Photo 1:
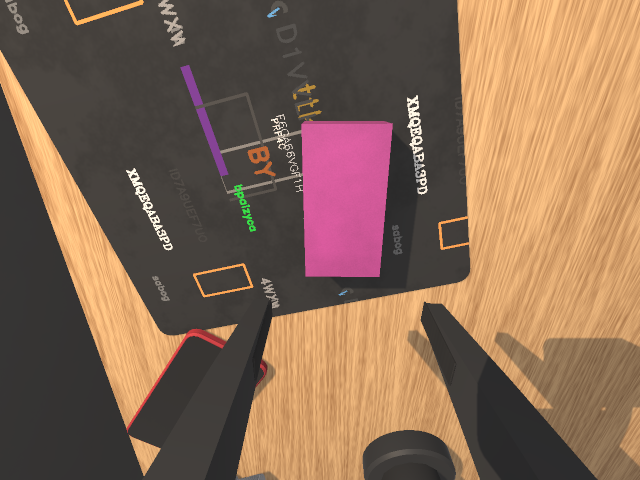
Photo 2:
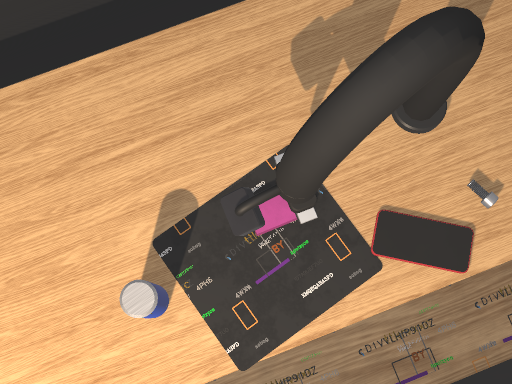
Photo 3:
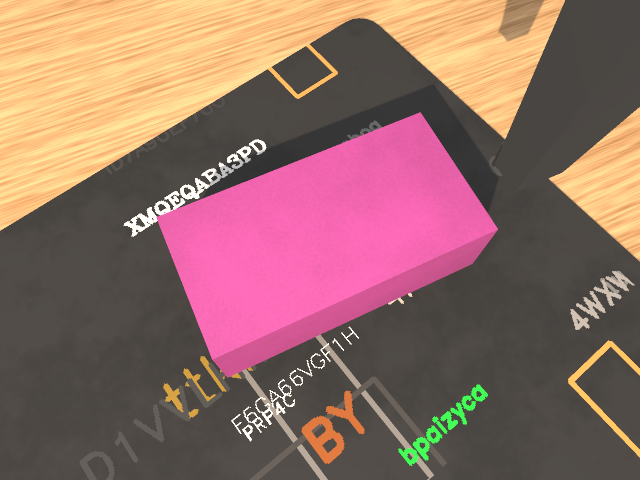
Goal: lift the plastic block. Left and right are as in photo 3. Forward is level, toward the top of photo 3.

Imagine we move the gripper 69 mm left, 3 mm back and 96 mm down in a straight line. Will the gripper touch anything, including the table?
Yes
